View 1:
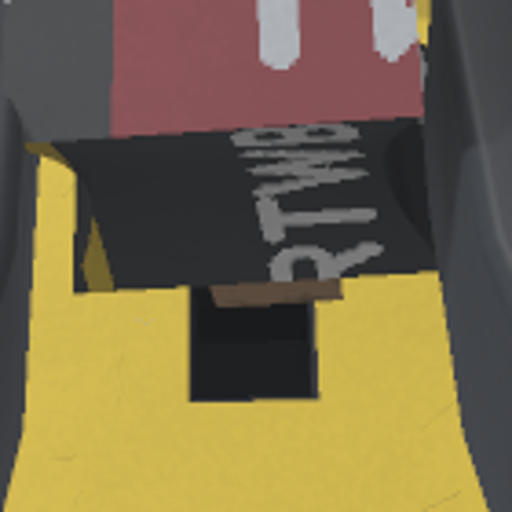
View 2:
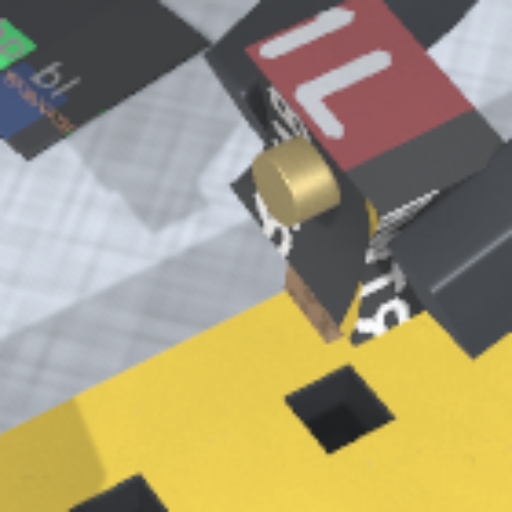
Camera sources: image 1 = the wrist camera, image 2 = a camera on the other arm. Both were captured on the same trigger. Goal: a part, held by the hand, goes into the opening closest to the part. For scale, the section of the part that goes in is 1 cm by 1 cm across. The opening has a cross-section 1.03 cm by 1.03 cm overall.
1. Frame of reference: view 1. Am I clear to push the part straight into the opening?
Not yet. Swing the part's top 6° right, pivoting on its tip. Move the part 2.5 mm left. Then push it straight in.
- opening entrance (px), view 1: [252, 337]
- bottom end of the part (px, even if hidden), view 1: [278, 245]
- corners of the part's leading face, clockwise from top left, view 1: [219, 193], [334, 186], [340, 299], [221, 306]
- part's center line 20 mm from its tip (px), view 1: [247, 140]
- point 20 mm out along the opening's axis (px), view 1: [247, 248]
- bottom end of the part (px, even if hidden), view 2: [336, 302]
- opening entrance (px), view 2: [339, 408]
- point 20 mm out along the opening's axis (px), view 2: [347, 317]
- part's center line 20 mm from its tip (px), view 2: [355, 211]
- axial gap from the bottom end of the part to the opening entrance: 20.6 mm
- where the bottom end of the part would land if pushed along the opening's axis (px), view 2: [329, 395]
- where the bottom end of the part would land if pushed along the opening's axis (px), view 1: [280, 337]

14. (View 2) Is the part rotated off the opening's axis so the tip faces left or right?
left

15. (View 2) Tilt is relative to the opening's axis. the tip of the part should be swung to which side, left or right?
right
